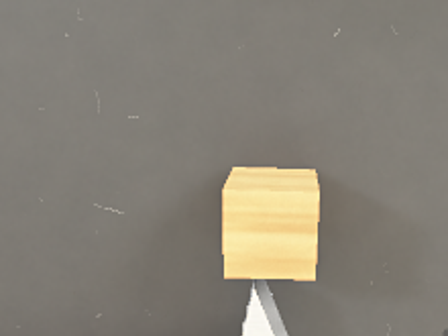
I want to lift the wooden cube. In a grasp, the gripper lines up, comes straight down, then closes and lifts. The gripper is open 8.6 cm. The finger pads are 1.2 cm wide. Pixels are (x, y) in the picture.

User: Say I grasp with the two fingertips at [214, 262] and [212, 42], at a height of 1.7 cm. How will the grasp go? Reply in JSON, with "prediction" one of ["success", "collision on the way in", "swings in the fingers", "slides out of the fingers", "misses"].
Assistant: {"prediction": "slides out of the fingers"}
